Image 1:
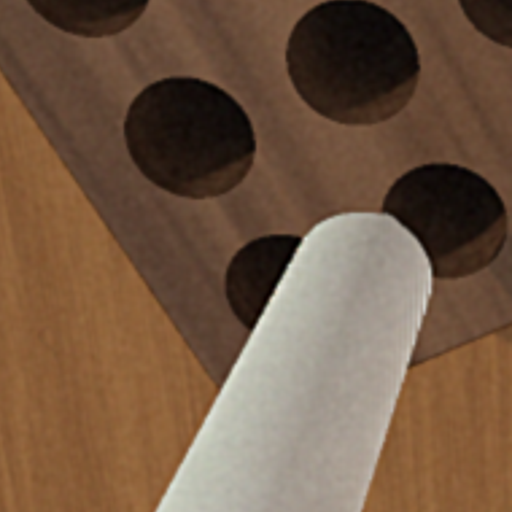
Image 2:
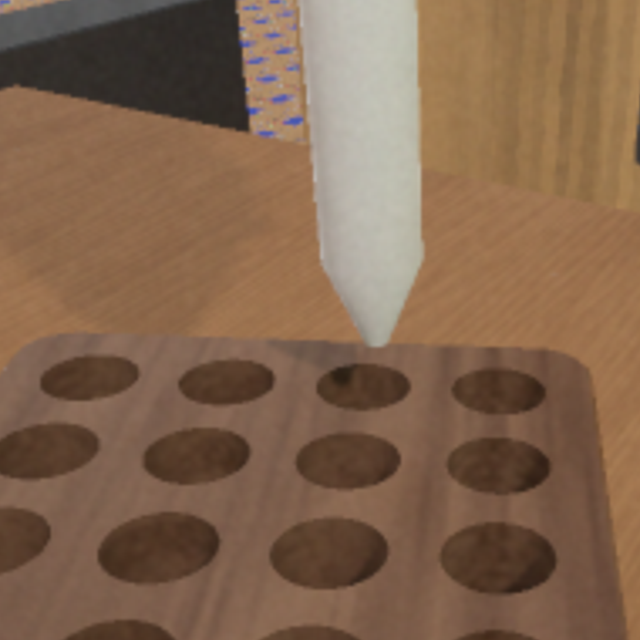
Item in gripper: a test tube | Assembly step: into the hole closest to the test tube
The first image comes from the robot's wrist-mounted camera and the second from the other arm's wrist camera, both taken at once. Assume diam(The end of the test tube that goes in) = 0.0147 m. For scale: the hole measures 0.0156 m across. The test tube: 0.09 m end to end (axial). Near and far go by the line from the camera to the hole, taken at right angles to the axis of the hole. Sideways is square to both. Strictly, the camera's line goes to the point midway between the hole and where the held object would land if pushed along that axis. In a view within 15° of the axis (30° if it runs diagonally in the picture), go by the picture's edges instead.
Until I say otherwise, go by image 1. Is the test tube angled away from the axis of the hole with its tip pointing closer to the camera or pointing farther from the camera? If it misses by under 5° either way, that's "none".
none
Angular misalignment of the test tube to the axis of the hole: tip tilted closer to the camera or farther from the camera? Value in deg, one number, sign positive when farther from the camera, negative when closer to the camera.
+1
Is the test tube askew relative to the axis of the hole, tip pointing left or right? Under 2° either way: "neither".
neither
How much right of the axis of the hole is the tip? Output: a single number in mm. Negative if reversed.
-6.5
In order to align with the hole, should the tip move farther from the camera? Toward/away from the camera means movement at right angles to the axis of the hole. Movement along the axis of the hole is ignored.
yes
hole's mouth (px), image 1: (444, 221)
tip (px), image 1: (383, 228)
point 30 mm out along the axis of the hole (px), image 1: (408, 338)
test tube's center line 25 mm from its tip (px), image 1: (342, 325)
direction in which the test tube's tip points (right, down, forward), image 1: [0.00, -0.41, 0.91]
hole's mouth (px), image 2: (363, 386)
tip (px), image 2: (376, 341)
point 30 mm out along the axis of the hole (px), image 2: (354, 205)
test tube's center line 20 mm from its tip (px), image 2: (369, 214)
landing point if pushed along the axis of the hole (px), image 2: (378, 405)
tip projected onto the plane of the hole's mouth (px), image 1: (398, 190)
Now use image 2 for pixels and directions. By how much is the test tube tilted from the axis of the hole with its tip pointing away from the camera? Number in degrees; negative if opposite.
+1
